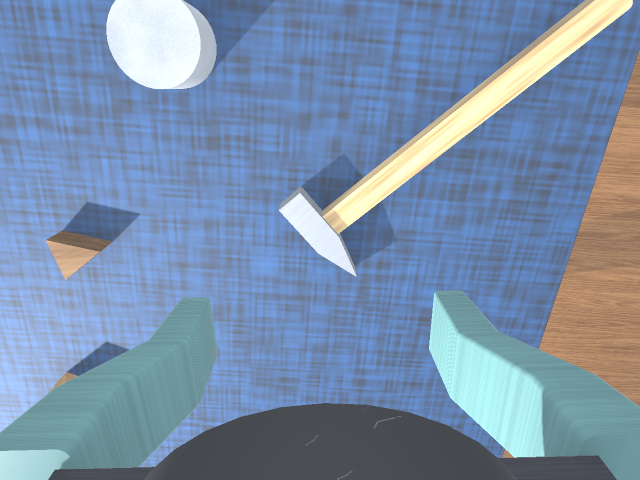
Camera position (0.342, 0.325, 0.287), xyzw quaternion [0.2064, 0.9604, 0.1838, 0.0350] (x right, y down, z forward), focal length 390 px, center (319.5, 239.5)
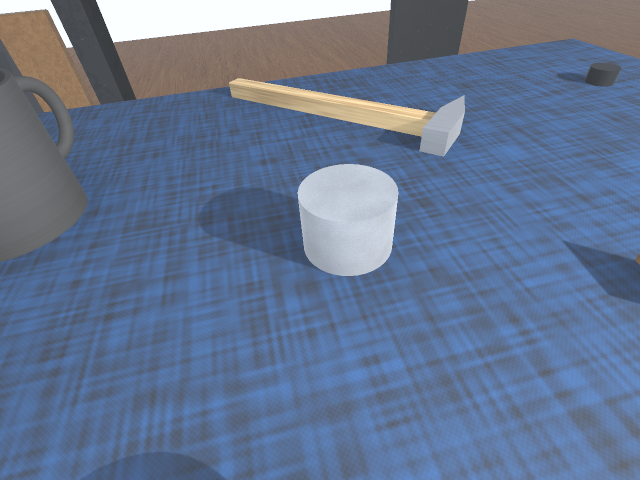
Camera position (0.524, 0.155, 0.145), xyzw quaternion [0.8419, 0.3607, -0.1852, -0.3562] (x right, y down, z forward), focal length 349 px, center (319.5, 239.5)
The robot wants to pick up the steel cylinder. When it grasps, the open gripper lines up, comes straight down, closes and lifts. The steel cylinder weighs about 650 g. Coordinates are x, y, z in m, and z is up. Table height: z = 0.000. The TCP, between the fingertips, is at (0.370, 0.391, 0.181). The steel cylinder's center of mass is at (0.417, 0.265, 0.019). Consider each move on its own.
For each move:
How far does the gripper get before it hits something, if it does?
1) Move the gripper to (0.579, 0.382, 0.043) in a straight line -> All the way
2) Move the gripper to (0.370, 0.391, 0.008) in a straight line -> About 0.166 m
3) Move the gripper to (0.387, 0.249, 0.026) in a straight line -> About 0.194 m
